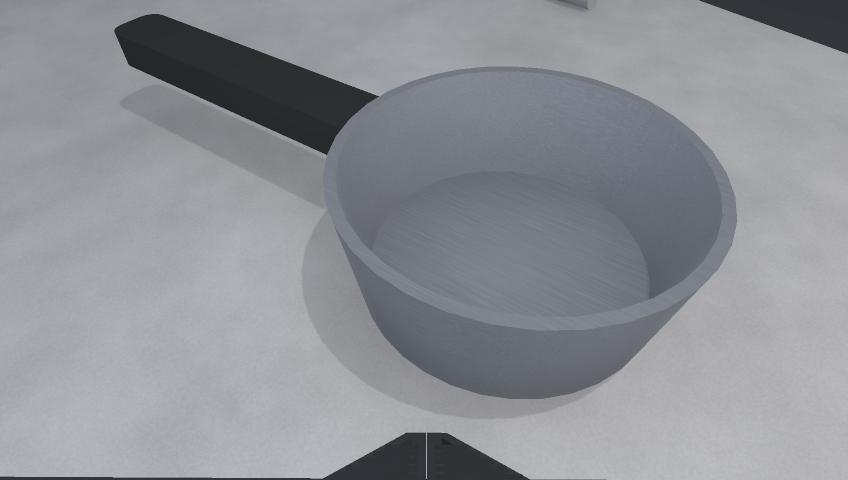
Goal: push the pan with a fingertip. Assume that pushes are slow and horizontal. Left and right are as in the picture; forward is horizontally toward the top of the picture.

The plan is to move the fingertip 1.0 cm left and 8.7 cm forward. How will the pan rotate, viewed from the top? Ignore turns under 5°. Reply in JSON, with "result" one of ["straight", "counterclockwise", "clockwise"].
{"result": "clockwise"}
